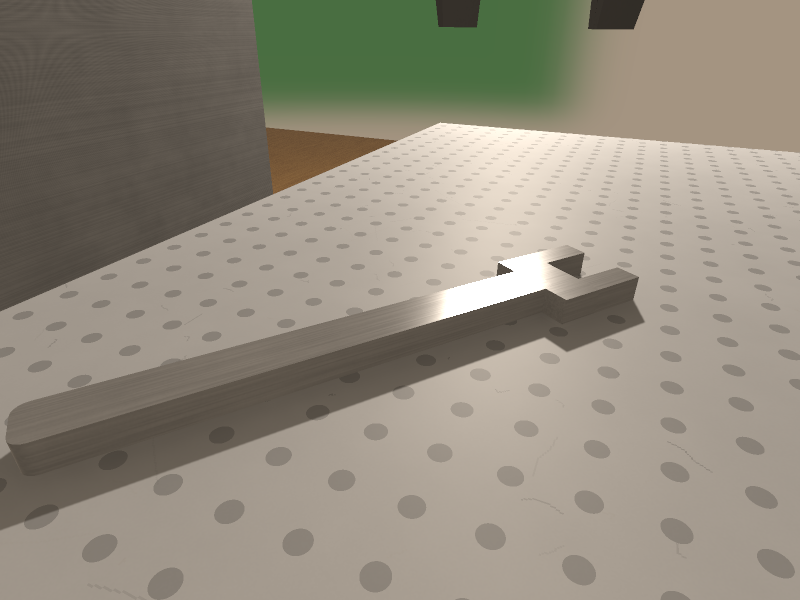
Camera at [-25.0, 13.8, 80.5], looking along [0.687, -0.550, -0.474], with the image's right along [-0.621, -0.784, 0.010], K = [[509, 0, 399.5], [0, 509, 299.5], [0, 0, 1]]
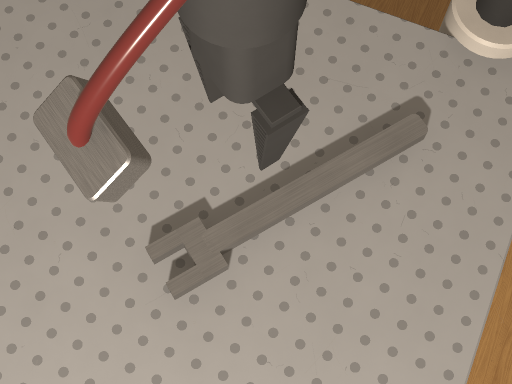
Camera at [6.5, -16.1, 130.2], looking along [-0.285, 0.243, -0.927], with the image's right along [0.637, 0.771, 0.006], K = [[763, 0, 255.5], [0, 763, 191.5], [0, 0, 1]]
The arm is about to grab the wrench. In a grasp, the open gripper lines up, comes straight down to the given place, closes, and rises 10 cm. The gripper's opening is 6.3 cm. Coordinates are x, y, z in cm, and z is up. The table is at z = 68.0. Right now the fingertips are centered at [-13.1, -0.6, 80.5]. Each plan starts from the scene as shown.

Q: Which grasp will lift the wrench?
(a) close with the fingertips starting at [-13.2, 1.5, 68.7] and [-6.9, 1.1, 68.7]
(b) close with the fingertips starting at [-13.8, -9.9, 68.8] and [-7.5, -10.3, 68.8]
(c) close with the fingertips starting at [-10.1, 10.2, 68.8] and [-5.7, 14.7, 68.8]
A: (a)

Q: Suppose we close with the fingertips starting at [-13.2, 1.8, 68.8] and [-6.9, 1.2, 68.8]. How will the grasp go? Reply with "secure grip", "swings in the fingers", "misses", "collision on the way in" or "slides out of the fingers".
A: secure grip

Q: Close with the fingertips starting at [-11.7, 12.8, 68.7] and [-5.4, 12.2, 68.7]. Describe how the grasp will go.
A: It swings in the fingers, since they grip too far from its center of mass.

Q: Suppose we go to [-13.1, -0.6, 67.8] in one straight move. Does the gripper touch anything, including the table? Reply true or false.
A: true

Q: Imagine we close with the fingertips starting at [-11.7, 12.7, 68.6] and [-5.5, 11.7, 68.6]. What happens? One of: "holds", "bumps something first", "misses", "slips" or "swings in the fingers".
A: swings in the fingers

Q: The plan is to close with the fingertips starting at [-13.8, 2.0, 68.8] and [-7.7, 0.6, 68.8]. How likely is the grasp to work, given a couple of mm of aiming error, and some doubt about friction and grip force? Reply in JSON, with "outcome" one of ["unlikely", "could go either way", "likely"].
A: {"outcome": "likely"}

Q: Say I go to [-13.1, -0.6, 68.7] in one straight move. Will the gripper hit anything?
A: Yes.

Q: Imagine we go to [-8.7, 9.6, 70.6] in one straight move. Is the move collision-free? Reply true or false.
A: true

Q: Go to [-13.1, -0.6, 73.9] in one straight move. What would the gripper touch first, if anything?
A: Nothing
